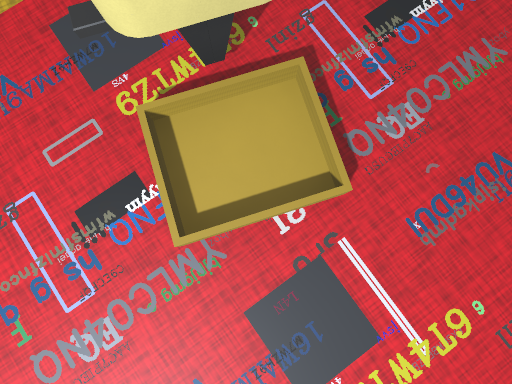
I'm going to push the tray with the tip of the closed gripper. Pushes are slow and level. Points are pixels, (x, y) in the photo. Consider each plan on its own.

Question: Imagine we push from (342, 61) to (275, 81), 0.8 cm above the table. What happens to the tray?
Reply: It slides, and turns counterclockwise by about 15° (seen from above).

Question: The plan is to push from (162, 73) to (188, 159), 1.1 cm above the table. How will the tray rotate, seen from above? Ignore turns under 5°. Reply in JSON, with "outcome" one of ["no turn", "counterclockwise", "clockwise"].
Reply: {"outcome": "counterclockwise"}

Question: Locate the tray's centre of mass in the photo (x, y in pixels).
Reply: (242, 153)

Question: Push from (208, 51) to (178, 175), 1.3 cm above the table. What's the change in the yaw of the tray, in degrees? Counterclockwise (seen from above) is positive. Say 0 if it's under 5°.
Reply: 35

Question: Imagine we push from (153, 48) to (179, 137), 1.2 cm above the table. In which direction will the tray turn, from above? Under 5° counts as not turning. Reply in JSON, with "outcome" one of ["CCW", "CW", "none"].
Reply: {"outcome": "CCW"}

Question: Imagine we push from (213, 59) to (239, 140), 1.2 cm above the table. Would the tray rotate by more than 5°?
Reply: No

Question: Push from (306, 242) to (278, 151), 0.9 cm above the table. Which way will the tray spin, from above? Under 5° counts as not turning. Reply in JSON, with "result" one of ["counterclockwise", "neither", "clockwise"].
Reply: {"result": "counterclockwise"}

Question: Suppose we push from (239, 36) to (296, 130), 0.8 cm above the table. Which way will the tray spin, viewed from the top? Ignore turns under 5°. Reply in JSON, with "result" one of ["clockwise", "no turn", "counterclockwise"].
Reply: {"result": "clockwise"}

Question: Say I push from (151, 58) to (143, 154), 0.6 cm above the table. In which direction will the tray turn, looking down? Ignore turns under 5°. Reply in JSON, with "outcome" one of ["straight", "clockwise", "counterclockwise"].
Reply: {"outcome": "counterclockwise"}
